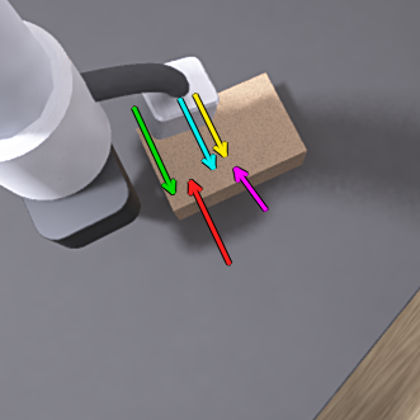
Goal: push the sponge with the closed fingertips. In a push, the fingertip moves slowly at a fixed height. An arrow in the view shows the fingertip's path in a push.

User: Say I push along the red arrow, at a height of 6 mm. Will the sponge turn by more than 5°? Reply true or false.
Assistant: true
